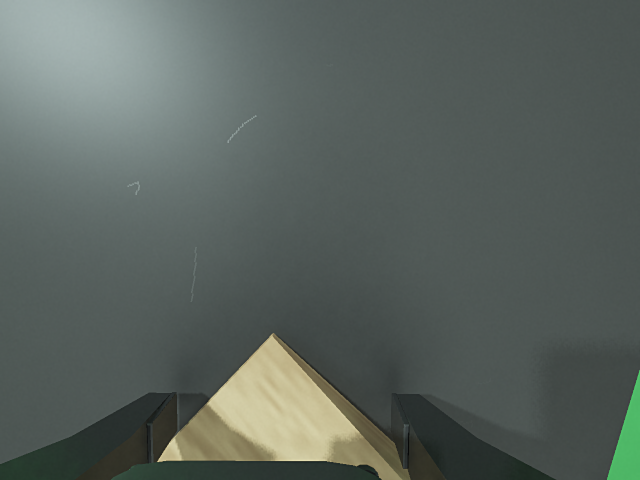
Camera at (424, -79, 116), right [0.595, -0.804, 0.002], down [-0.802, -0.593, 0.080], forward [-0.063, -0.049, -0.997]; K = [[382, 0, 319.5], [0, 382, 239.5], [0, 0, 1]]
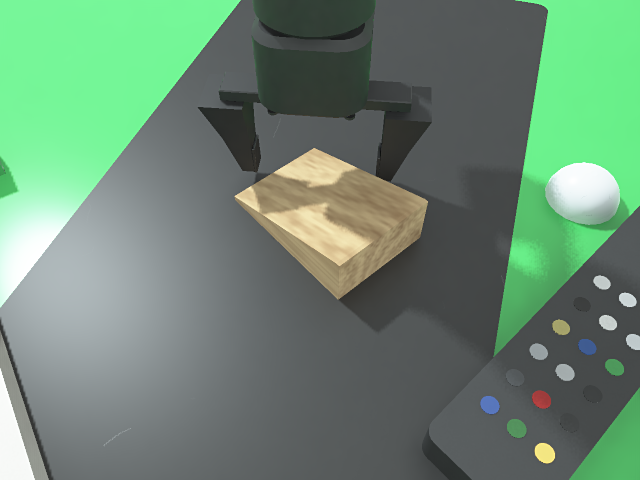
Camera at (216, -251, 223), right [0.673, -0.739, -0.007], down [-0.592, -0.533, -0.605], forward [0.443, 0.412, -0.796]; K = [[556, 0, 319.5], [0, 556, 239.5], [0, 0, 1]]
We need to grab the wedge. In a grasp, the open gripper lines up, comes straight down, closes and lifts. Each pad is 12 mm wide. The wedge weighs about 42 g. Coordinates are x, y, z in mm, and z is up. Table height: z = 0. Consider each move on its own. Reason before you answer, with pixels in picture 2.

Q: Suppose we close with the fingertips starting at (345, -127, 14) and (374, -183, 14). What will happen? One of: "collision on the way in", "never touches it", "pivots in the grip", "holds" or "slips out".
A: Open fingertips: (312, 207) and (440, 233)
Their height above the table: 14 mm
Way in: a finger hits the wedge at (308, 213).
Answer: collision on the way in

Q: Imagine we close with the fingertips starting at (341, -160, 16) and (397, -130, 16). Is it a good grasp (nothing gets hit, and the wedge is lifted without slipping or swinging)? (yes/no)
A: Open fingertips: (359, 245) and (383, 153)
Their height above the table: 16 mm
Way in: a finger hits the wedge at (371, 238).
Answer: no
